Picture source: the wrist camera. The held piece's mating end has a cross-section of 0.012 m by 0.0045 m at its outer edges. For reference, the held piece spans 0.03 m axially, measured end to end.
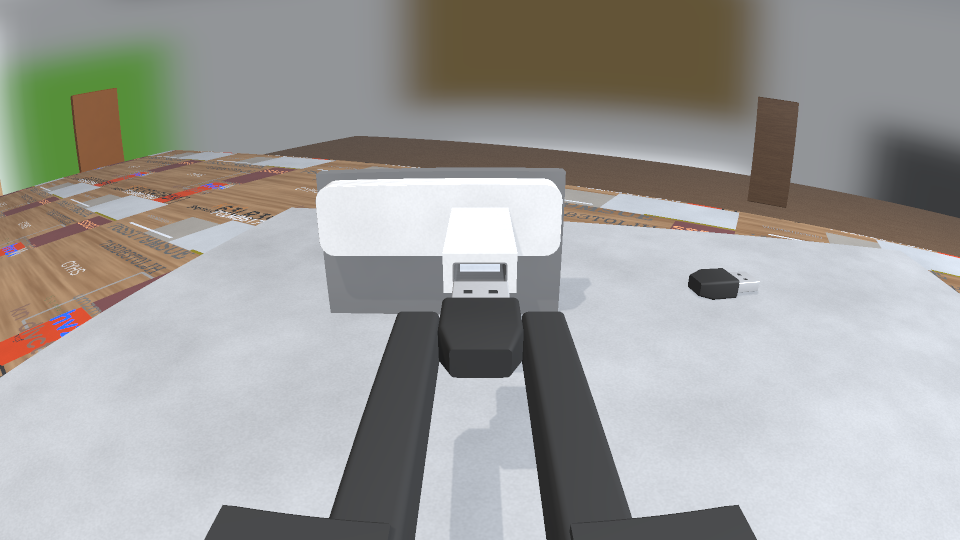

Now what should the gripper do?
It's lined up and straight, so guide it straight in.
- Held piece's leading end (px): (480, 290)
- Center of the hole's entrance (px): (479, 273)
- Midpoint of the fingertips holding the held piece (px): (480, 331)
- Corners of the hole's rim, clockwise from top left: (453, 263), (505, 263), (505, 282), (454, 282)
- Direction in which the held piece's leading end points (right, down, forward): [0.00, -0.36, 0.93]
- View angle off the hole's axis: 22°
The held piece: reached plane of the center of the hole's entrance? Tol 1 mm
No
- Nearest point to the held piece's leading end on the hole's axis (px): (479, 290)
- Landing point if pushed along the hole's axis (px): (480, 273)
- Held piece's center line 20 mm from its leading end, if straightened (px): (480, 334)
